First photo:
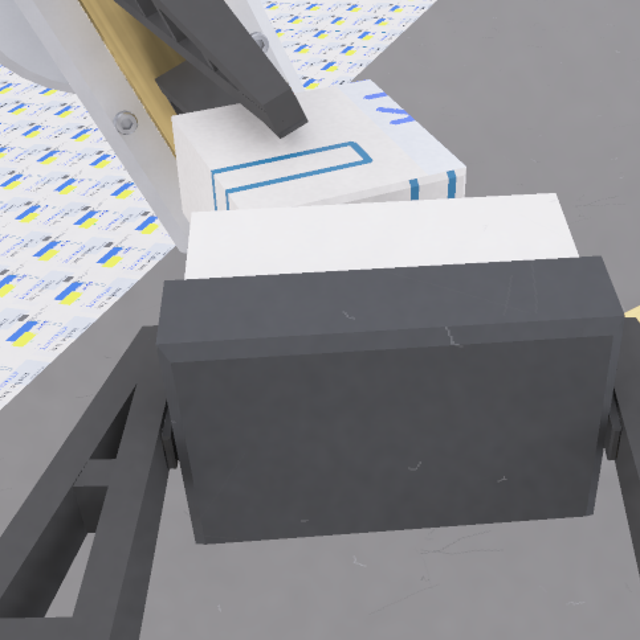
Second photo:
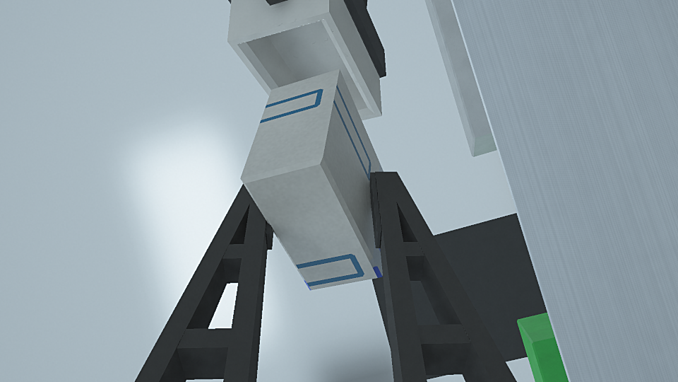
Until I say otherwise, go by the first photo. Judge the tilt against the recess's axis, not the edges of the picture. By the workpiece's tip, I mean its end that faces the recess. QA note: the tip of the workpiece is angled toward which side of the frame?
Right
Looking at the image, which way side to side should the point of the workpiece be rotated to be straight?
Left
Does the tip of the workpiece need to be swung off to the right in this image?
No.
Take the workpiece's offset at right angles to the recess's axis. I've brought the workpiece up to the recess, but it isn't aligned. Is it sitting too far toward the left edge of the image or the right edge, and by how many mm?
The left edge, 1 mm
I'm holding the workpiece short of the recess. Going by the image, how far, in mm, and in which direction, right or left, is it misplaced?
1 mm, left
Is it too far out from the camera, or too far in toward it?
Too far out from the camera, 5 mm.
